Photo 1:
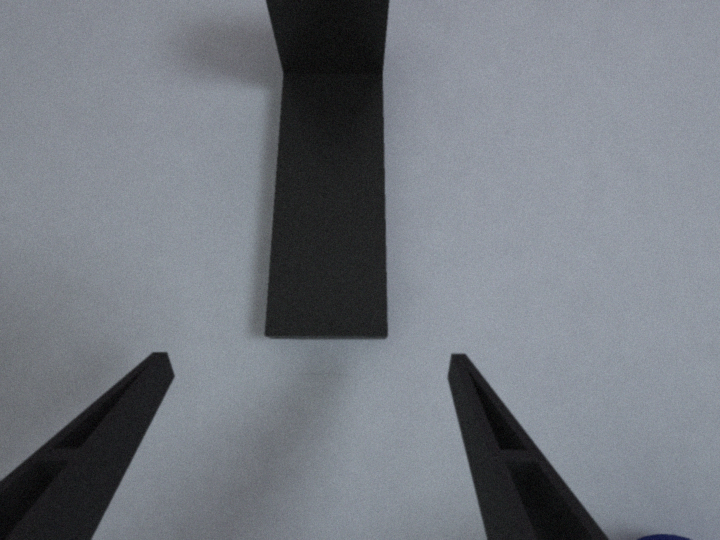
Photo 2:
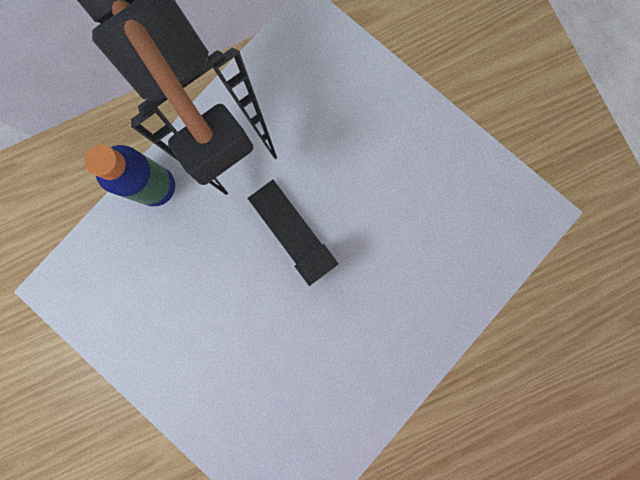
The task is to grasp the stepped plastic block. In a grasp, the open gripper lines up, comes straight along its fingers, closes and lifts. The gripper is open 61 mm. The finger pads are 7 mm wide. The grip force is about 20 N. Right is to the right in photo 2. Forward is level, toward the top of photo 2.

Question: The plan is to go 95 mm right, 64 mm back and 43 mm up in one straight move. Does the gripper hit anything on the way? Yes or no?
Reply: No
